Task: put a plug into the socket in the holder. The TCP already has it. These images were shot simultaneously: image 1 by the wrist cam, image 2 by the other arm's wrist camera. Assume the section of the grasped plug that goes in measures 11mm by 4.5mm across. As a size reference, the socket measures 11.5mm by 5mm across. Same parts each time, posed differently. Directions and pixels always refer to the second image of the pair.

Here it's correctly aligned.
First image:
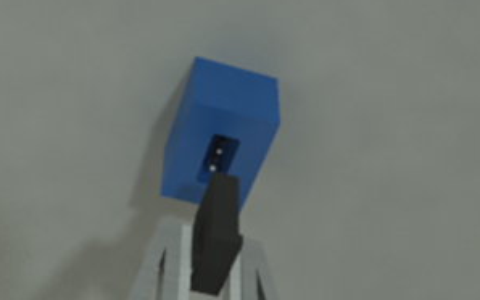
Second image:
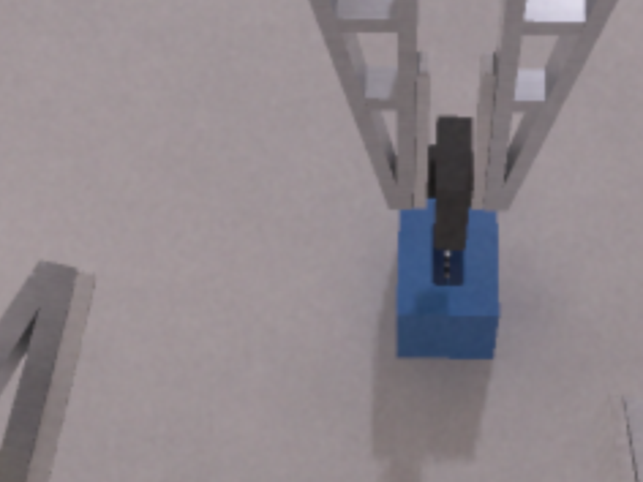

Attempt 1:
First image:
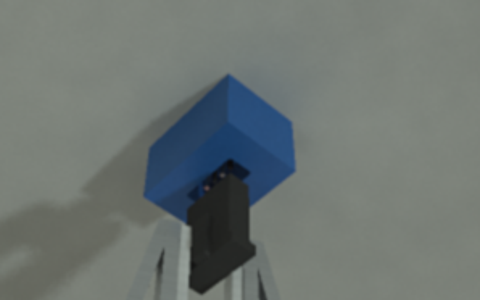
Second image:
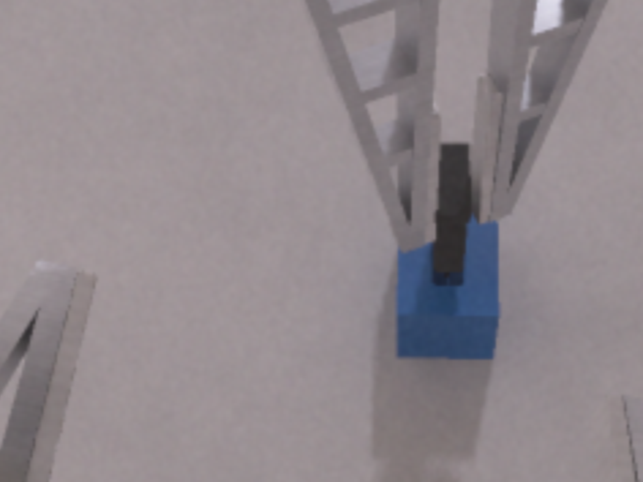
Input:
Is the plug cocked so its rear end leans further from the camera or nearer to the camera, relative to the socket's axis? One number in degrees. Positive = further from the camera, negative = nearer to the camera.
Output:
0
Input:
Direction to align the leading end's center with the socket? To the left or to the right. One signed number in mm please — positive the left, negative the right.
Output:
0.0
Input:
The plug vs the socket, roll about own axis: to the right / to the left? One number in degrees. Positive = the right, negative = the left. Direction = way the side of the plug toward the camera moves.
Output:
0
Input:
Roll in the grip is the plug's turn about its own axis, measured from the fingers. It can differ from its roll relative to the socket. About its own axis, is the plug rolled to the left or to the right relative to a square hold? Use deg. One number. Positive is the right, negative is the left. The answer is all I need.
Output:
-24
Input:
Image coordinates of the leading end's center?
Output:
(448, 242)
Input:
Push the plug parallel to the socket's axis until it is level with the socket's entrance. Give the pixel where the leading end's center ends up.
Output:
(447, 253)

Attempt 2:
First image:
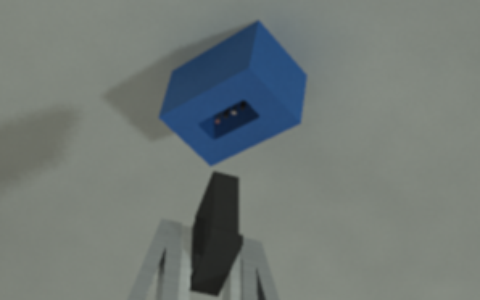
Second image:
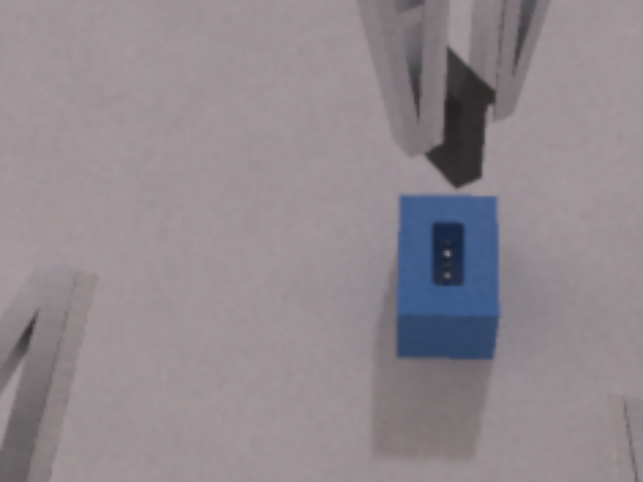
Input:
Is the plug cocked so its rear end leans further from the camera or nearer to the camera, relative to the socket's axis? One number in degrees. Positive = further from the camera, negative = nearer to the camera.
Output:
10
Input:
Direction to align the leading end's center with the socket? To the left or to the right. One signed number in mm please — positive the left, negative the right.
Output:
-0.9
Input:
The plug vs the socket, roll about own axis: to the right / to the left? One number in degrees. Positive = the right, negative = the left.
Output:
33
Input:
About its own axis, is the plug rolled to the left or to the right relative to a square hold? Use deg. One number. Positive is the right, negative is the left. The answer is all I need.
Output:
0
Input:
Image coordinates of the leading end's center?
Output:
(447, 161)
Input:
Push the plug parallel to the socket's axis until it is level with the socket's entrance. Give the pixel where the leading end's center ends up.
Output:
(442, 242)

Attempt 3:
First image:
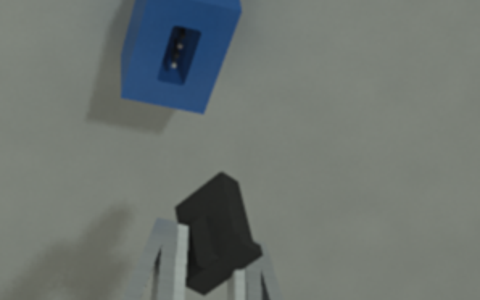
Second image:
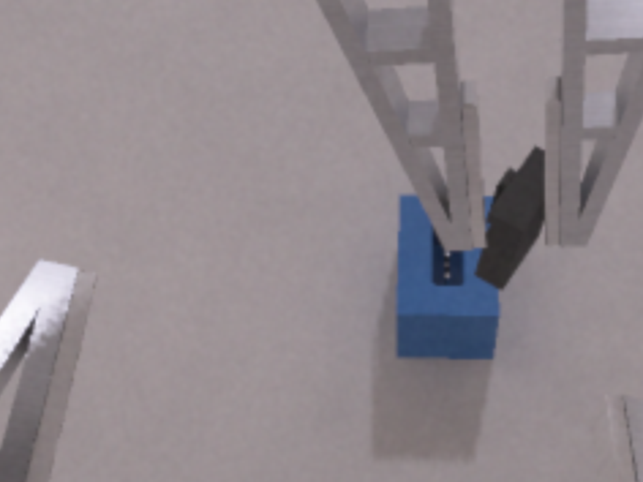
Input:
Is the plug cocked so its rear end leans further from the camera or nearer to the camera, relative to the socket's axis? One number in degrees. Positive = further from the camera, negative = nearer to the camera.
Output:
0
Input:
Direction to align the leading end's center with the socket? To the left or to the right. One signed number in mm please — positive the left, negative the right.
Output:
8.4
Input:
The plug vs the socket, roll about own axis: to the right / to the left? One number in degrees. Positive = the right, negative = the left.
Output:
-30
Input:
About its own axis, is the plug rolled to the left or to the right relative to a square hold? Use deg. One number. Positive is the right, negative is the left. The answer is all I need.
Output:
-30
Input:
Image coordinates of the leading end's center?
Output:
(506, 255)
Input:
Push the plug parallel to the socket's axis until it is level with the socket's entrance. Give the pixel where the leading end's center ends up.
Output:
(497, 325)
